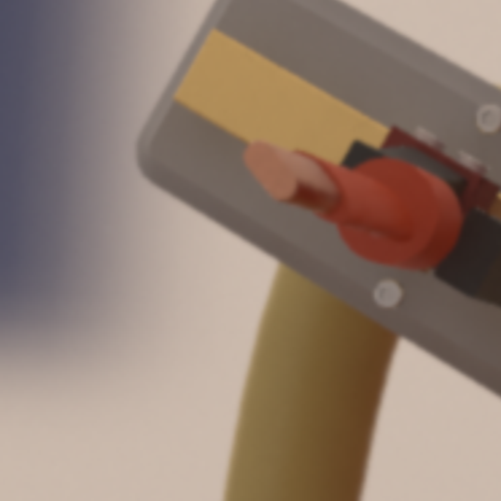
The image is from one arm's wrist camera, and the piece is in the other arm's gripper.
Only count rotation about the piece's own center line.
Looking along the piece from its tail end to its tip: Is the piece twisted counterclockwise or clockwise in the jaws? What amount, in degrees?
counterclockwise, 19°
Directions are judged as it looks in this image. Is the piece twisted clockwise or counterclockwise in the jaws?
clockwise
